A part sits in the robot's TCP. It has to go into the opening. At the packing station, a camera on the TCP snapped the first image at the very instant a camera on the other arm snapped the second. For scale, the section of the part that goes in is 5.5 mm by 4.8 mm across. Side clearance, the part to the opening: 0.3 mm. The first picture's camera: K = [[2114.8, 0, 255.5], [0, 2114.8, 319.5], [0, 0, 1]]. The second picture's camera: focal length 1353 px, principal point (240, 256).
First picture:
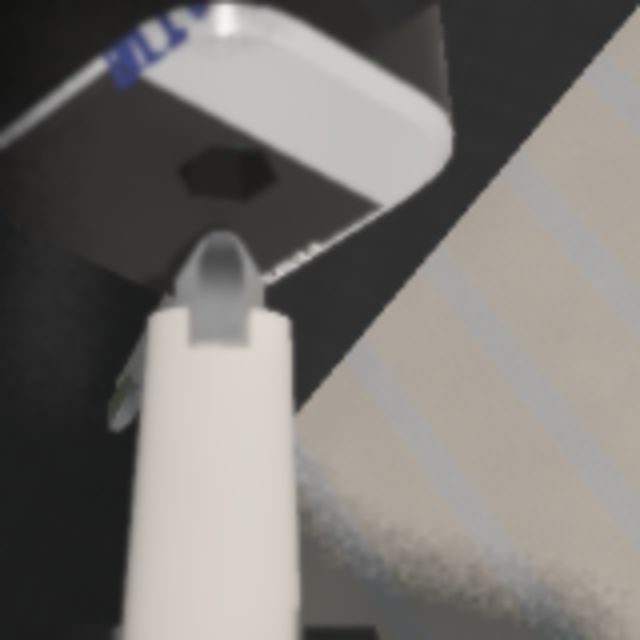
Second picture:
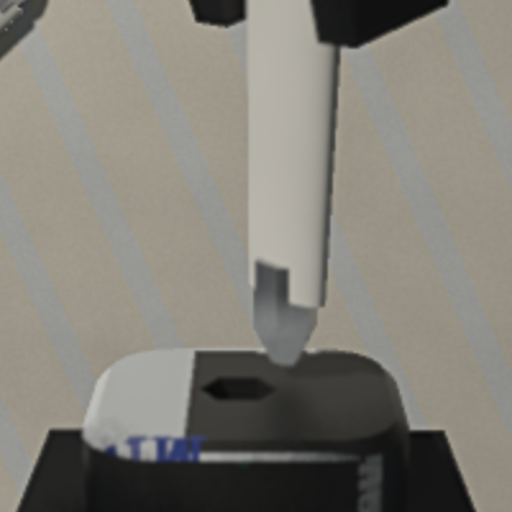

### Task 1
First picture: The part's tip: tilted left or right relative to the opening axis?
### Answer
right

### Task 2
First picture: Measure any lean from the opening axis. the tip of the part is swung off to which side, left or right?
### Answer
right

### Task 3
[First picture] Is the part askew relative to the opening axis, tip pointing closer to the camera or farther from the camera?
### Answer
farther

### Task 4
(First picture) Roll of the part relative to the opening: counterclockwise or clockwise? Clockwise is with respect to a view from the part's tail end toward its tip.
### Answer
counterclockwise

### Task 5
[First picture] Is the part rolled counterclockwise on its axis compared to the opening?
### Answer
yes

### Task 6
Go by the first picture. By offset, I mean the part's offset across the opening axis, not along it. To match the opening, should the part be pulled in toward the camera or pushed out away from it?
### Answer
Pulled in

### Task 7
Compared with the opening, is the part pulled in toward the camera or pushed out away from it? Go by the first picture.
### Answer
Pushed out
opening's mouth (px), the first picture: (227, 176)
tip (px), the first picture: (221, 241)
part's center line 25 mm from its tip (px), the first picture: (212, 599)
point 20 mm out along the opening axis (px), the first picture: (238, 462)
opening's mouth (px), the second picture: (238, 388)
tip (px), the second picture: (284, 359)
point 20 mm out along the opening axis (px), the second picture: (238, 151)
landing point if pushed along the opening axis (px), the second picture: (284, 376)
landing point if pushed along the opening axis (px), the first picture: (220, 222)

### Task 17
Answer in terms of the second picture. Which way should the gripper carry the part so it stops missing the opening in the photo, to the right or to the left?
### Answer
It should carry it to the left.

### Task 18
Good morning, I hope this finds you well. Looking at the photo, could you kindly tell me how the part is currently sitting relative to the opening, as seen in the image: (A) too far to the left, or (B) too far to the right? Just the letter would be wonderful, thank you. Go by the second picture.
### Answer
B
